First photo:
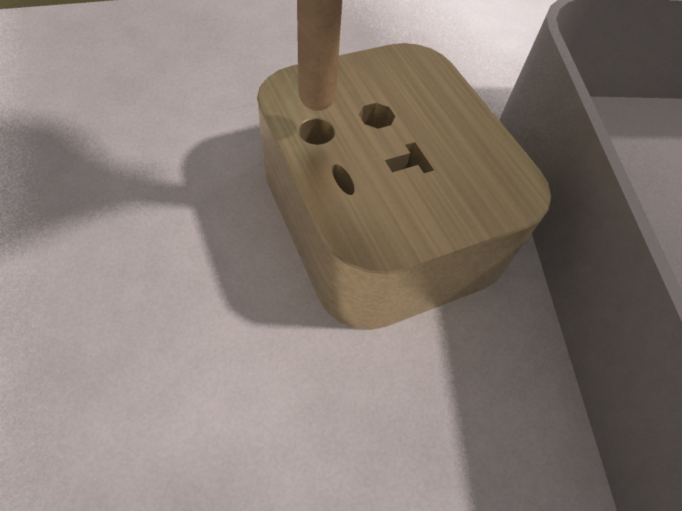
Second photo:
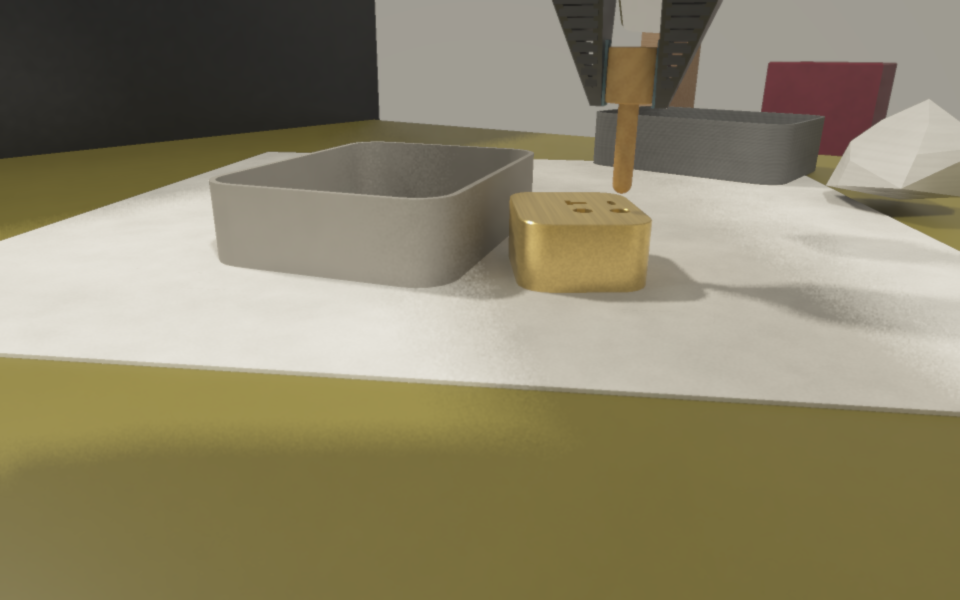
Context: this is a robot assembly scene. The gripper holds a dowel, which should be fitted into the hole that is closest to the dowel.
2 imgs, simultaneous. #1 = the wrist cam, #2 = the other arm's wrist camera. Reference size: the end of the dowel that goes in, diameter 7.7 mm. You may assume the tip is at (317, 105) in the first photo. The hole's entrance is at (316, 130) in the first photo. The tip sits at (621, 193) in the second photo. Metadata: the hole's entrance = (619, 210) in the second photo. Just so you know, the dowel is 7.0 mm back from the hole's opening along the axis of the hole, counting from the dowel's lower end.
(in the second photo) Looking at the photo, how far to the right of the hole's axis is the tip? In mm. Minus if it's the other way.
0

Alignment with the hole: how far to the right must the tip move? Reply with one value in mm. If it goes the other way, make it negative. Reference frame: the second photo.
0
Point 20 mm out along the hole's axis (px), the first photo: (318, 50)
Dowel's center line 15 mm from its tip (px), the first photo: (318, 40)
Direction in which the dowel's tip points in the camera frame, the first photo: [-0.06, 0.53, 0.85]
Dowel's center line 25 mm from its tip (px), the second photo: (626, 129)
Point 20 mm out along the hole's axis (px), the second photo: (623, 160)
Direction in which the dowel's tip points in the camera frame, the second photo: [-0.01, 0.94, 0.35]
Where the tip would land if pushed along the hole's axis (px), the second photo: (619, 210)
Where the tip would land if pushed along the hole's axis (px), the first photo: (316, 130)
